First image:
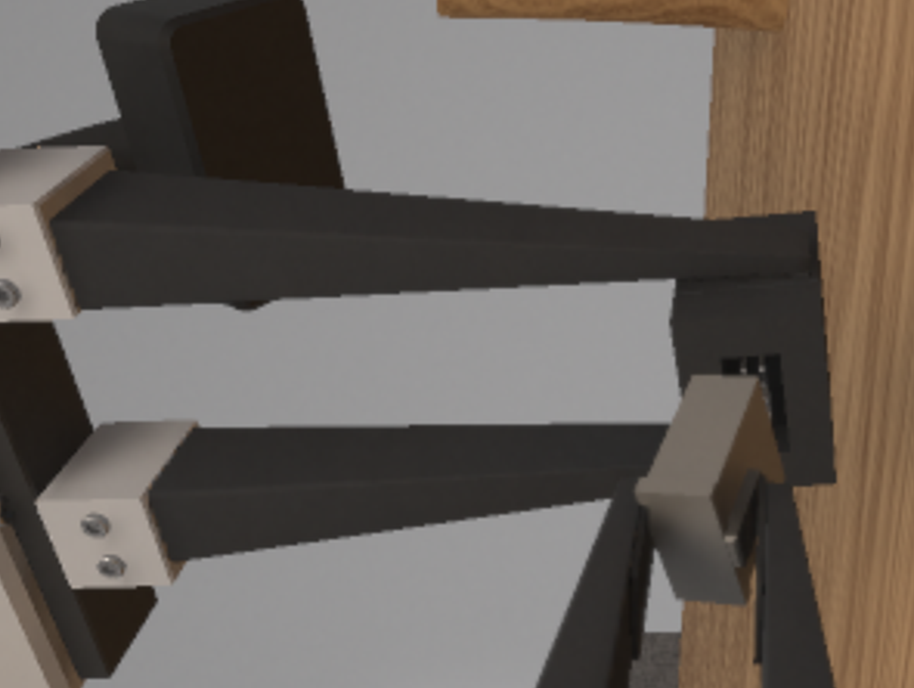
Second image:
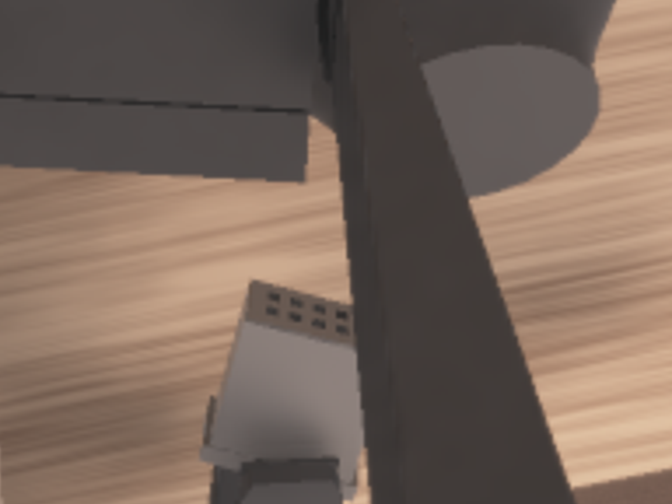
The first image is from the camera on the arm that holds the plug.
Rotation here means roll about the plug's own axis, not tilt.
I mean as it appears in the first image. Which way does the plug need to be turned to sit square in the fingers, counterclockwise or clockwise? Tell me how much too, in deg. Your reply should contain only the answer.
13.5° clockwise
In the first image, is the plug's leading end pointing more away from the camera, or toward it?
away
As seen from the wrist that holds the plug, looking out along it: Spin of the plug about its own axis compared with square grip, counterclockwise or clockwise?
counterclockwise
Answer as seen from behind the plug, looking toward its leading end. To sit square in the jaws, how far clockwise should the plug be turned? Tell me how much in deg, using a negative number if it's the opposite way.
13.5
